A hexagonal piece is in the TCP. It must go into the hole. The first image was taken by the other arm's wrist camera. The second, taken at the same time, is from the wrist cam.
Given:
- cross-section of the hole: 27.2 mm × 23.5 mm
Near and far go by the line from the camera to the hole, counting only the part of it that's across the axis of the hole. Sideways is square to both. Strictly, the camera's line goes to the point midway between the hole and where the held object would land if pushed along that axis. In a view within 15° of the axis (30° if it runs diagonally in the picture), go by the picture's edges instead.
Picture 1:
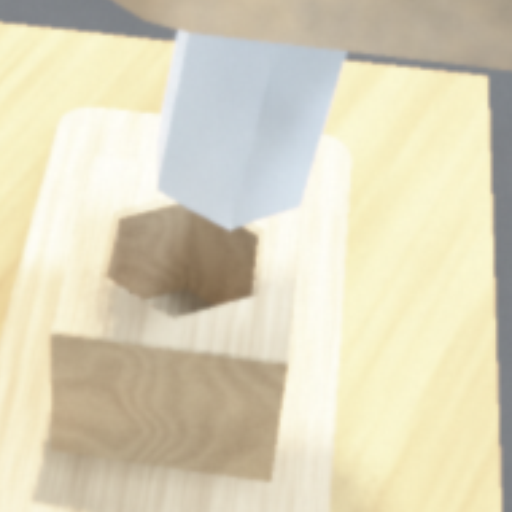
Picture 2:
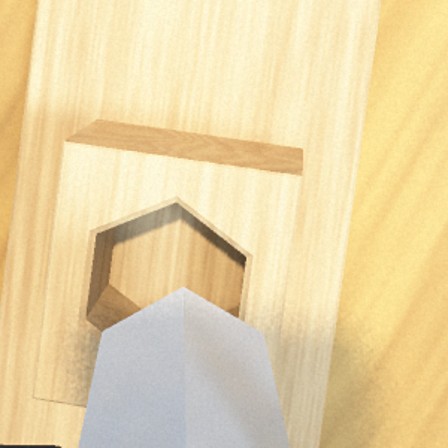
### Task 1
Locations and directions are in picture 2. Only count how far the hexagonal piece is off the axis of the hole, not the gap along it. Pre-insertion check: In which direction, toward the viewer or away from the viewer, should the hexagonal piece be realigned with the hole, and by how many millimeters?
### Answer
Toward the viewer, 3.5 mm

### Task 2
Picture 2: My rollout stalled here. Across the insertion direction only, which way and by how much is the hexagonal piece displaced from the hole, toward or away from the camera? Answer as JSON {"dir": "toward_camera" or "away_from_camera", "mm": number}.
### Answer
{"dir": "away_from_camera", "mm": 3.5}

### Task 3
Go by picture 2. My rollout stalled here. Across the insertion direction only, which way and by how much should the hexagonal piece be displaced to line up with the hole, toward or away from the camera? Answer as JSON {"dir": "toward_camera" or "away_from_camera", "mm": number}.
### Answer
{"dir": "toward_camera", "mm": 3.5}

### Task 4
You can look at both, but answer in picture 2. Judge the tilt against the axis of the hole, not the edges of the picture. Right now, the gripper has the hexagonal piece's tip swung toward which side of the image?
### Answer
Left

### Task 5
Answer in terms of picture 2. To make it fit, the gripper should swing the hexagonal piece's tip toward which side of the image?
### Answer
Right

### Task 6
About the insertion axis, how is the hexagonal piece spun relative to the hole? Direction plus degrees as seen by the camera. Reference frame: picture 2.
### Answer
CCW 7°

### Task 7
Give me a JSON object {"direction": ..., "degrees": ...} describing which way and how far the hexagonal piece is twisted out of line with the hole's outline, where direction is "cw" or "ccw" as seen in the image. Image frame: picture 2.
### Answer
{"direction": "ccw", "degrees": 7}

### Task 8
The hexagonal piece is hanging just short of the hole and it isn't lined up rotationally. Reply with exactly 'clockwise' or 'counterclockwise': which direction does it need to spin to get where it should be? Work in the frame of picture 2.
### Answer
clockwise

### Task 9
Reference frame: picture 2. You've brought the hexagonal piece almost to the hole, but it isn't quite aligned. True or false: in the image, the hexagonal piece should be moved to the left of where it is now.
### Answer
True

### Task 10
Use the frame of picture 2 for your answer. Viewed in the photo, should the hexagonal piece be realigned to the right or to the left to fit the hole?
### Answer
Left
